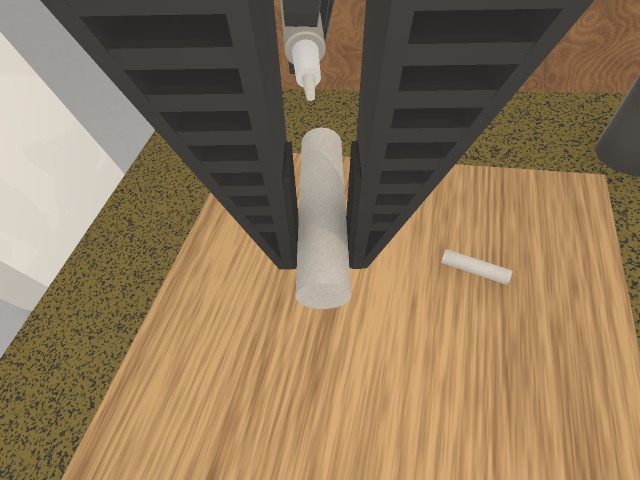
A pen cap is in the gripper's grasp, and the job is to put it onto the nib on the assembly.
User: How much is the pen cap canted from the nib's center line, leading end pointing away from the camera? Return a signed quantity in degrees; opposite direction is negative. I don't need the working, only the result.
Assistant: 14

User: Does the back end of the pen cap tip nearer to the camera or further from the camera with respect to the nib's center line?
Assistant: nearer

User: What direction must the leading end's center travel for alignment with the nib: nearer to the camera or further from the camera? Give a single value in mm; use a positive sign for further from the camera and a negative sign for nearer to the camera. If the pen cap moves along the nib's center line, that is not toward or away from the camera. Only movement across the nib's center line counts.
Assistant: 1

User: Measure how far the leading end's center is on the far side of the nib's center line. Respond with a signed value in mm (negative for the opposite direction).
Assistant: -1

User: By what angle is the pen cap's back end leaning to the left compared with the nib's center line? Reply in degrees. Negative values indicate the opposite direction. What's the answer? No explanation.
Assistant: 4

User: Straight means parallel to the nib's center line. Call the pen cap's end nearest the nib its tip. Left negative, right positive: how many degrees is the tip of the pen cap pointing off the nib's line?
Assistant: 4°
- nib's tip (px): (310, 97)
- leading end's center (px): (321, 143)
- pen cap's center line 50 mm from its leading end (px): (323, 275)
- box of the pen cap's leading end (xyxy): [301, 127, 341, 159]
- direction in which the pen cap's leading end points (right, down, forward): [-0.01, -0.80, 0.60]
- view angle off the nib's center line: 45°
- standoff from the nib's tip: 21 mm
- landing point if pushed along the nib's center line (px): (315, 95)
